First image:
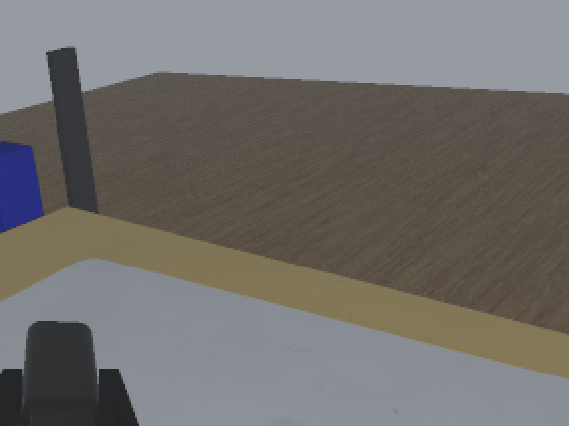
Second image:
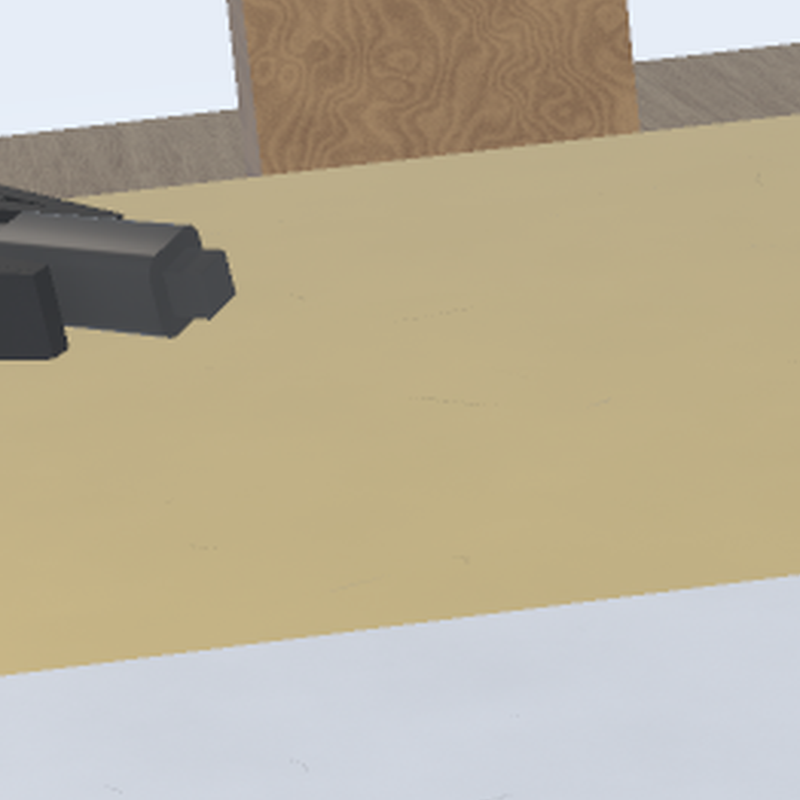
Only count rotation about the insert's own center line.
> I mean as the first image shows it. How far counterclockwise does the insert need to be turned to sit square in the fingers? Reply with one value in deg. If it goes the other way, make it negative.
+5
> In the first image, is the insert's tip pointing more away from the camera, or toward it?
Away
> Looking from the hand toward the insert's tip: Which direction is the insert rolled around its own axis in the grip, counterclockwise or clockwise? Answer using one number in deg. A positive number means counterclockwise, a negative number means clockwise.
-5
